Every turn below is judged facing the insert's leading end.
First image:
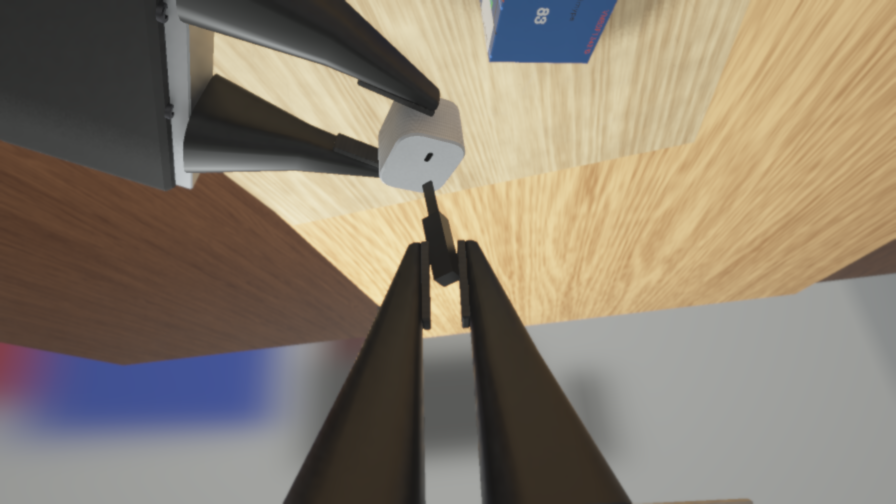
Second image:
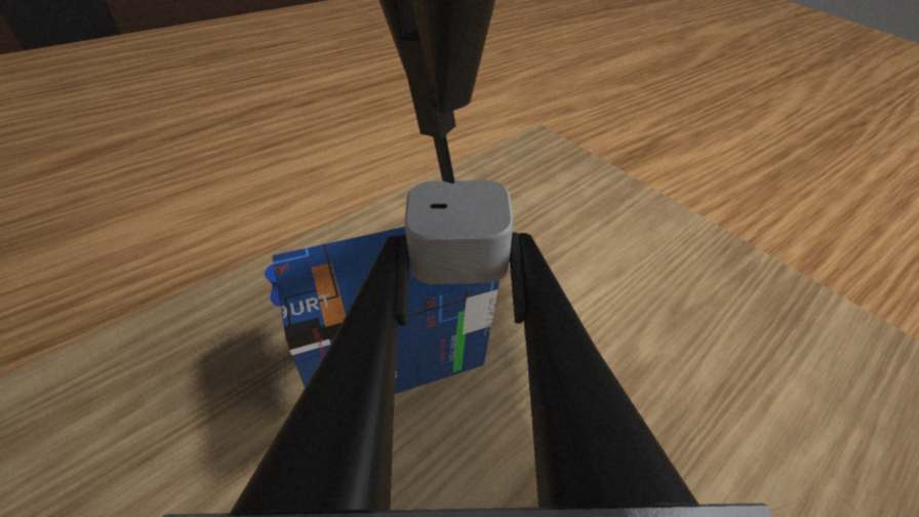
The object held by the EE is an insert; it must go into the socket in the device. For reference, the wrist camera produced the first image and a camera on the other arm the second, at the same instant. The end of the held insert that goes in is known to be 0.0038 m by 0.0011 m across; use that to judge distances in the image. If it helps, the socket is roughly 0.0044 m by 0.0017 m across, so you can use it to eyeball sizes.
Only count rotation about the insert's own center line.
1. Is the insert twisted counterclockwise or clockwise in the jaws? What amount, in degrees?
clockwise, 29 deg
